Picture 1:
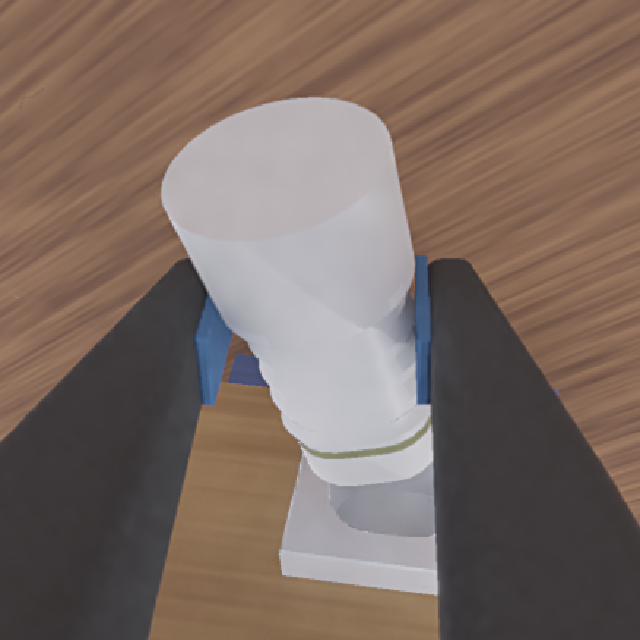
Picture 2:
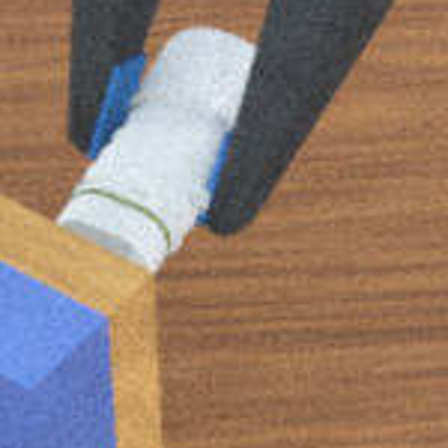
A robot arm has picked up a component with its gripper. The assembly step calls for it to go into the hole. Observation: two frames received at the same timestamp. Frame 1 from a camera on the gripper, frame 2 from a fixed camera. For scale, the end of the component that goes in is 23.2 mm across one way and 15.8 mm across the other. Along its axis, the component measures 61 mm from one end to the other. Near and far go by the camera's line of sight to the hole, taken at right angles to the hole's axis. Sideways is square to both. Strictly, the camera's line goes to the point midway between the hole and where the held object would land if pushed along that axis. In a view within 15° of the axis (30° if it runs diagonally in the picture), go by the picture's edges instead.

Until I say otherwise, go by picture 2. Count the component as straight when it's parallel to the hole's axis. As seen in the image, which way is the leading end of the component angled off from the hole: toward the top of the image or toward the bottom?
bottom
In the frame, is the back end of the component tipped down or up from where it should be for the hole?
up
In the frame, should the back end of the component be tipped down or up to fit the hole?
down
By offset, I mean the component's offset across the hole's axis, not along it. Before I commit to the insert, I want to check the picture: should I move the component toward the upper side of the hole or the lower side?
Move it toward the lower side in the picture.
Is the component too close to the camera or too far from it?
Too far
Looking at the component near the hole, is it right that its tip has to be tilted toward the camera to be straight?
No
